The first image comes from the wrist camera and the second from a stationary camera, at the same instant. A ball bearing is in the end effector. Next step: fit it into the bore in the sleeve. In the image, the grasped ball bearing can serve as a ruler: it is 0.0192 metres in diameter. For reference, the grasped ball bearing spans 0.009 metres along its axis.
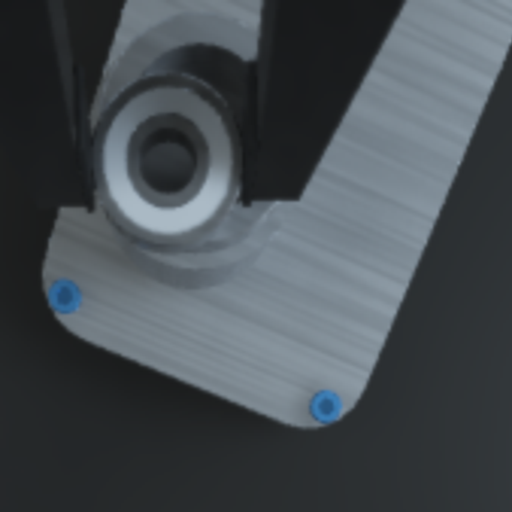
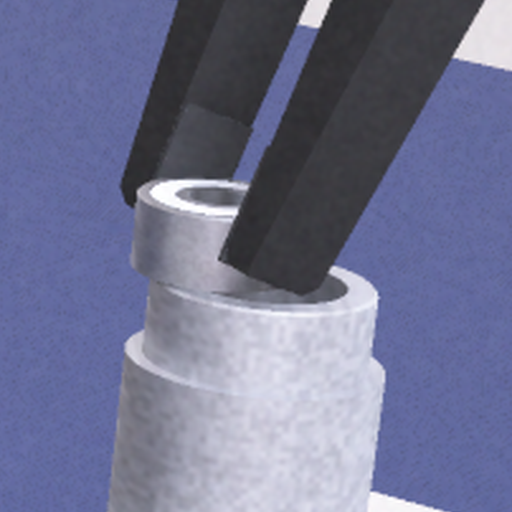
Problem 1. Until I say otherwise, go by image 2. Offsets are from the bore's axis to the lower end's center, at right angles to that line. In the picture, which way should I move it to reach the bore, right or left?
right
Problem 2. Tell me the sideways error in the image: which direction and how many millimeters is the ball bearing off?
Left, 6 mm
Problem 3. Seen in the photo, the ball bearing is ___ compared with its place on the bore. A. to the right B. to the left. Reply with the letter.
B
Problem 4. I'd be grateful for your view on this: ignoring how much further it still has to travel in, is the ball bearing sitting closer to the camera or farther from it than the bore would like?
farther
